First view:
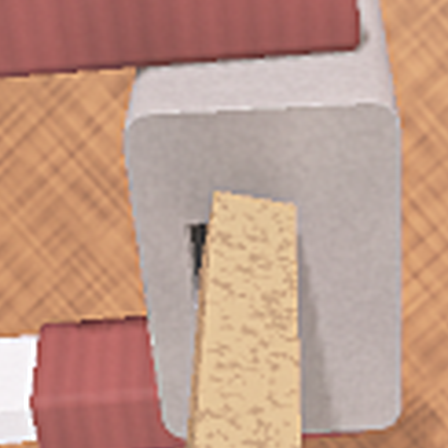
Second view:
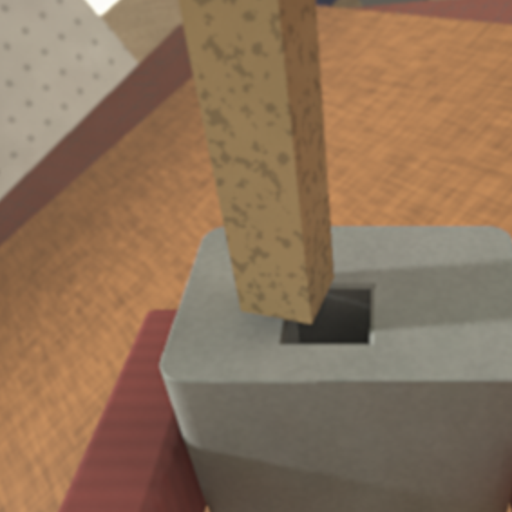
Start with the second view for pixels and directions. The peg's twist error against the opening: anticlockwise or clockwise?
The twist error is clockwise.
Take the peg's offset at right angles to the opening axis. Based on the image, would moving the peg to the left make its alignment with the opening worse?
Yes
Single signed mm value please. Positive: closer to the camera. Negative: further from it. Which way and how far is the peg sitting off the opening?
-1.8
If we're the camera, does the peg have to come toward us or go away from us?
toward us
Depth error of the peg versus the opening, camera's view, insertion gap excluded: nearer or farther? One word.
farther
